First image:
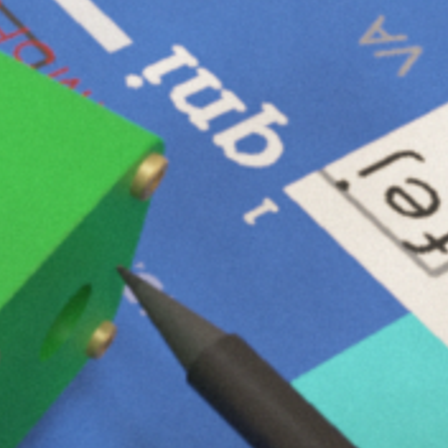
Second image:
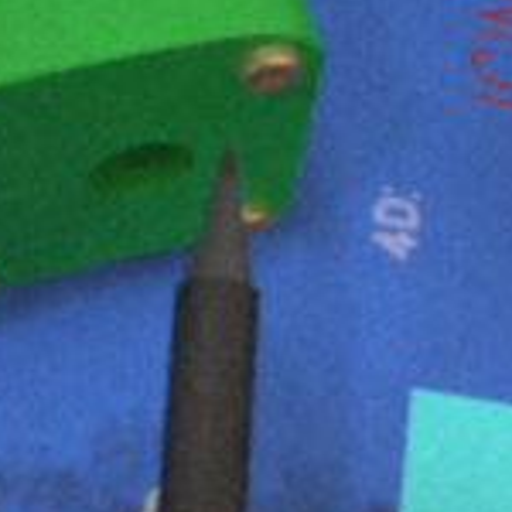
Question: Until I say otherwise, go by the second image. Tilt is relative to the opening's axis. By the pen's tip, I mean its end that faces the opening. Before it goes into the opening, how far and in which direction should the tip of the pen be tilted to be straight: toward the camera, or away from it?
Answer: 5° toward the camera
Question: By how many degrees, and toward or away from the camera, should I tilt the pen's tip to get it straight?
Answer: 5 degrees, toward the camera.
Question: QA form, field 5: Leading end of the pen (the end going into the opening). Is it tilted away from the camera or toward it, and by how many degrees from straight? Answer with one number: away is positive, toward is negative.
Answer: 5°
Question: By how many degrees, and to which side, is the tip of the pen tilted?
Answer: 17° to the right
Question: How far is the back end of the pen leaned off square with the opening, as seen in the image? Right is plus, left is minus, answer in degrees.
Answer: -17°
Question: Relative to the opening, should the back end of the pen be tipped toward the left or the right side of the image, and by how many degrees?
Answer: Toward the right side, 17 degrees
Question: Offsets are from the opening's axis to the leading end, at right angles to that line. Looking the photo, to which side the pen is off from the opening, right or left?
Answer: Right
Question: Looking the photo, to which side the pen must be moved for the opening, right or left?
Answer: Left
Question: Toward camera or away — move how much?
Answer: 2.6 mm away from the camera.
